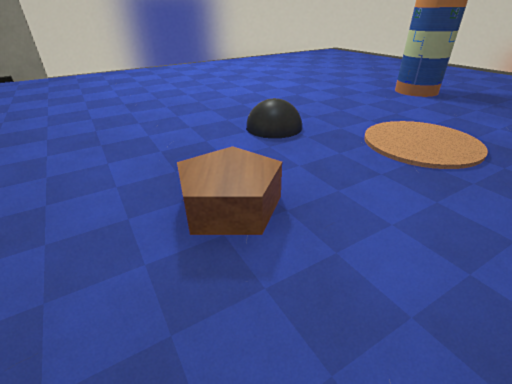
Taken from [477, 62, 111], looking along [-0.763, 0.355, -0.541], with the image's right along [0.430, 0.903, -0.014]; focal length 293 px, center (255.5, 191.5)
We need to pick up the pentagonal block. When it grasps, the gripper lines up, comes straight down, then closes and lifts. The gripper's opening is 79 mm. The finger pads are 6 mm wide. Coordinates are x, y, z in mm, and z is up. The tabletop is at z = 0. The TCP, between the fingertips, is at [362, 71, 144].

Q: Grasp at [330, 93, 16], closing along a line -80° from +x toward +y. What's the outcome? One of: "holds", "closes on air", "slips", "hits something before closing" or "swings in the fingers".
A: hits something before closing

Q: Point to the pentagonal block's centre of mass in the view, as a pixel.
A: [229, 188]
